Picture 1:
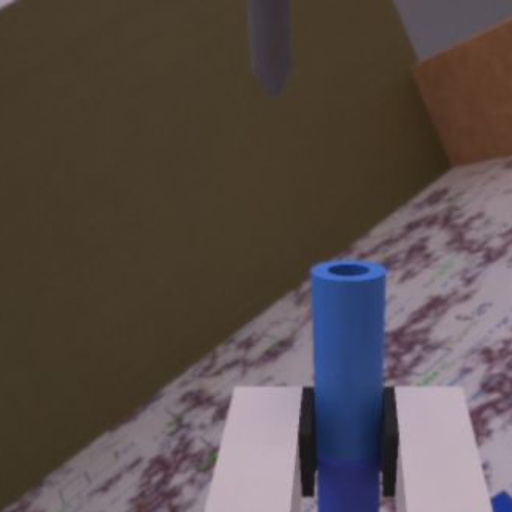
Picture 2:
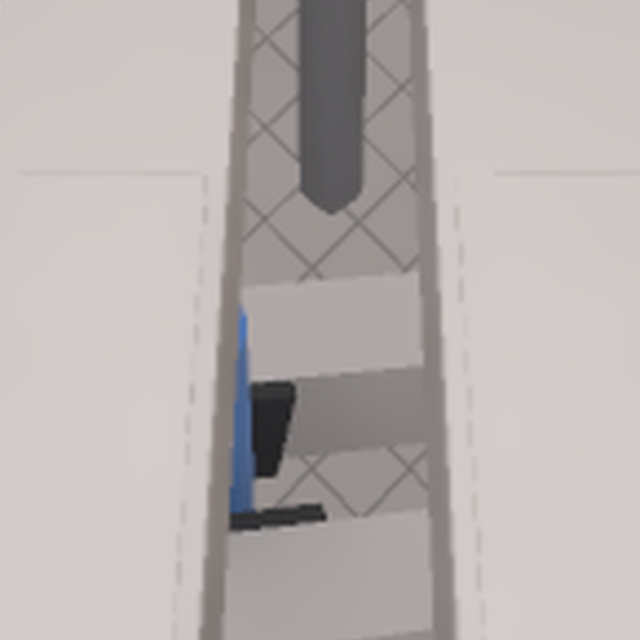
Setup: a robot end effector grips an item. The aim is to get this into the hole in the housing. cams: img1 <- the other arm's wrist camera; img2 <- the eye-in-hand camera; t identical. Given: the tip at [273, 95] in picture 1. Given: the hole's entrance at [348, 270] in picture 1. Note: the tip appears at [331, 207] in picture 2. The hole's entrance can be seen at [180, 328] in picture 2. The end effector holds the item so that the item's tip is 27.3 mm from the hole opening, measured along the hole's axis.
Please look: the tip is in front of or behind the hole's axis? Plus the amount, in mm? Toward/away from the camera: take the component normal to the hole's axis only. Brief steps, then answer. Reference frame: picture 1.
Picture 1: tip at [273, 95], hole at [348, 270]
Picture 2: tip at [331, 207], hole at [180, 328]
Let g be the gap along the axis, d the offset away from picture 1's camera, and s the offset to the right in picture 1
s ≈ -10.9 mm
In picture 1 it looks 22.9 mm out along the axis: 0.96 g + 0.27 d + 0.01 s = 22.9
In picture 2 it looks 13.7 mm across the axis (right is positive): -0.99 d - 0.14 s = 13.7
Solving: g = 27.4 mm, d = -12.3 mm
Answer: in front, 12.3 mm
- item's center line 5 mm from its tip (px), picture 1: [271, 52]
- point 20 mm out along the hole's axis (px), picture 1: [348, 144]
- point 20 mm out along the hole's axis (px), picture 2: [169, 197]
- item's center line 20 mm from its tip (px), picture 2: [332, 46]
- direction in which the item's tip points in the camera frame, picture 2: [-0.01, 0.77, 0.63]
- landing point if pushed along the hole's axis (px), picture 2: [329, 390]
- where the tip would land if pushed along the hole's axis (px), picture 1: [283, 292]
